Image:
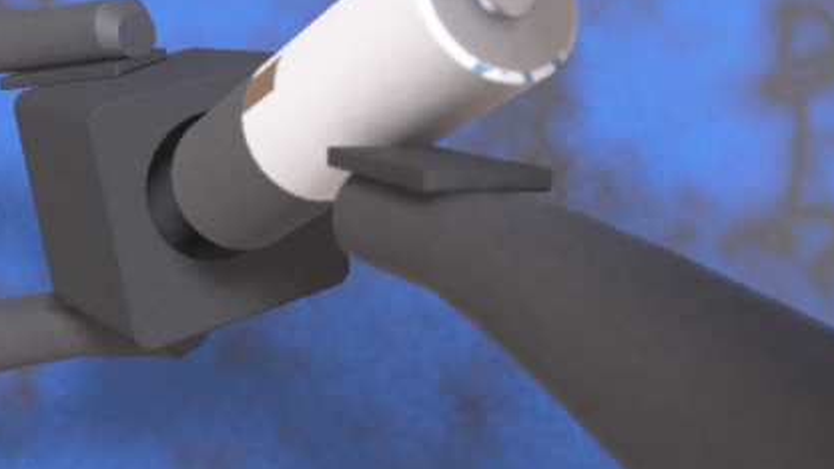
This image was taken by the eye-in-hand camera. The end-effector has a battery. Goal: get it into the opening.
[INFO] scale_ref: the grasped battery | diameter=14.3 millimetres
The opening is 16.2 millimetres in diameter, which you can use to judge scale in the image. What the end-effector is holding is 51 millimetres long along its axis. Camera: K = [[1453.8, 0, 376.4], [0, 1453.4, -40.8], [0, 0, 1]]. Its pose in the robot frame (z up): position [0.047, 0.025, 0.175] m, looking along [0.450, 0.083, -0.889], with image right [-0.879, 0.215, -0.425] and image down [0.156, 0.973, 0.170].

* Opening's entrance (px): x=217, y=185
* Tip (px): x=237, y=180
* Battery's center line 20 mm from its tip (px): x=323, y=118
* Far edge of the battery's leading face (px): x=301, y=195
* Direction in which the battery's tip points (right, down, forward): [-0.46, 0.40, 0.79]
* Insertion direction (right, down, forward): [-0.48, 0.03, 0.88]
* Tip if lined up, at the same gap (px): x=256, y=196
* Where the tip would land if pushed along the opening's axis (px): x=199, y=170
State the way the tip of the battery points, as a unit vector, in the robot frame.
[0.83, 0.36, -0.44]
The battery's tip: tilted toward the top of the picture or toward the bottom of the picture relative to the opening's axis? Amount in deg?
Down, 21°
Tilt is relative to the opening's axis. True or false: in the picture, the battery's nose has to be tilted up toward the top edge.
True
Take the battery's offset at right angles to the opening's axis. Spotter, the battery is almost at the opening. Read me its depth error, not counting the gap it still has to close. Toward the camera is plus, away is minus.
+2.5 mm
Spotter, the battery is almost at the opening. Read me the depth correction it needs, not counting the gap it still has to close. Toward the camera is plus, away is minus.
-2.5 mm
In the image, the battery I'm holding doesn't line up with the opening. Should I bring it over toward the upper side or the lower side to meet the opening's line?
lower
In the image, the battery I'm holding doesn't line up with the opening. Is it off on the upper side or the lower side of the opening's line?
upper
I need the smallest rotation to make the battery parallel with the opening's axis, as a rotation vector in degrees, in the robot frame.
[-12, 7, -17]
